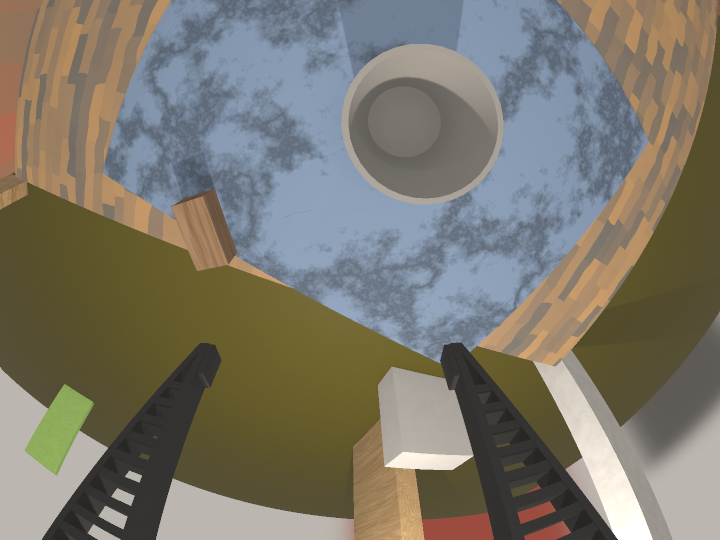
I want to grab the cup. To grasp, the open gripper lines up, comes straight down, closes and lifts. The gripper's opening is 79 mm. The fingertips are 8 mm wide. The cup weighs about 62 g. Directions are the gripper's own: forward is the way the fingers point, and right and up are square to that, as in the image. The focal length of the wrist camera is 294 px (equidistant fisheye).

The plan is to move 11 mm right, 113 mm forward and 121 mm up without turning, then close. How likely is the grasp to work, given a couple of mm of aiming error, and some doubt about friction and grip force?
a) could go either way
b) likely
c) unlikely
c

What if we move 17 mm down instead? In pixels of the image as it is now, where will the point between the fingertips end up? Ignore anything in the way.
(329, 385)

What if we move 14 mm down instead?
(329, 382)

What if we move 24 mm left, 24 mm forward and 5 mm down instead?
(273, 321)

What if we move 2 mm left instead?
(319, 356)
